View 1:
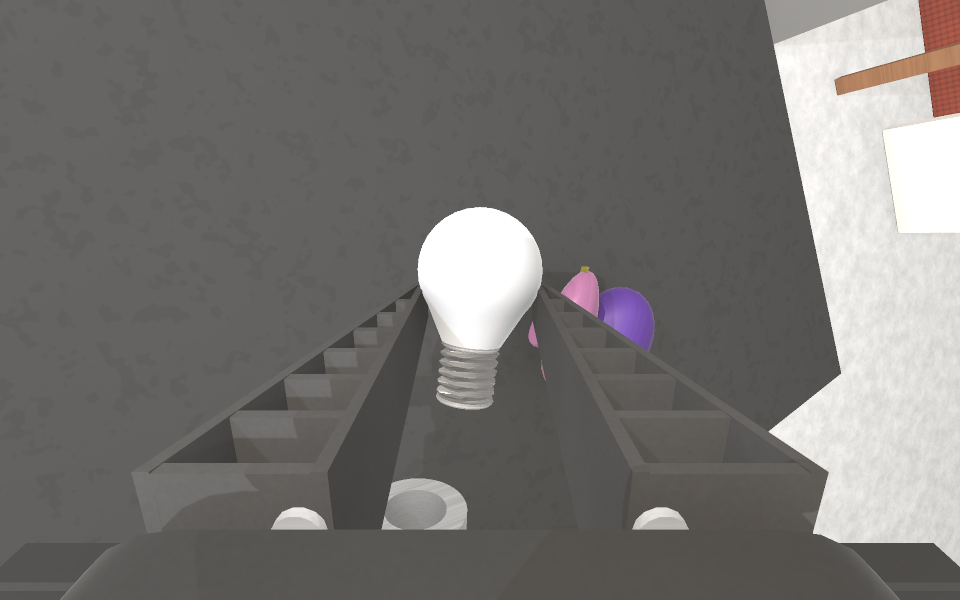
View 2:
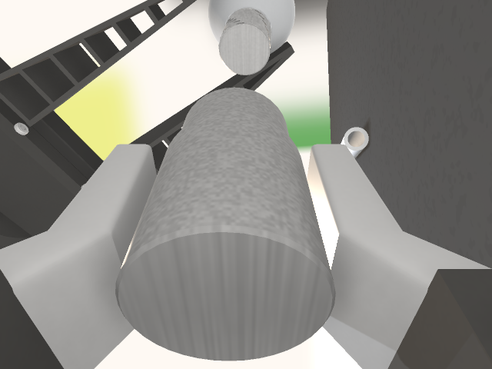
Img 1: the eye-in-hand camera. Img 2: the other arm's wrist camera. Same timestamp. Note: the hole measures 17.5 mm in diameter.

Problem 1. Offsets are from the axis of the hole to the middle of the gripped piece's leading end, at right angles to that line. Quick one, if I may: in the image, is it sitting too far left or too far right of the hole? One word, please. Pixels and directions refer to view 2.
right
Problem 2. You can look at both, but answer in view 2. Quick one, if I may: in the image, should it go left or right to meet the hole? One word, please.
left
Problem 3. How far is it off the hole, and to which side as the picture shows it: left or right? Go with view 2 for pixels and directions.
1.6 mm to the right
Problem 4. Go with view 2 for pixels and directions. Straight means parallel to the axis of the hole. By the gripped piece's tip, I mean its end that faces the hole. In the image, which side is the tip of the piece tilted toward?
Left
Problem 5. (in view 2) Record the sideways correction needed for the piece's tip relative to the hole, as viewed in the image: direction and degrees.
Right, 4°
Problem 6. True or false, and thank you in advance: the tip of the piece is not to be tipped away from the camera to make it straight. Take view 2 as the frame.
True
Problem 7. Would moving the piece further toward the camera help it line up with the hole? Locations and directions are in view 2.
No
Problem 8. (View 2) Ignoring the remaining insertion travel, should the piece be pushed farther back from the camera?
Yes.
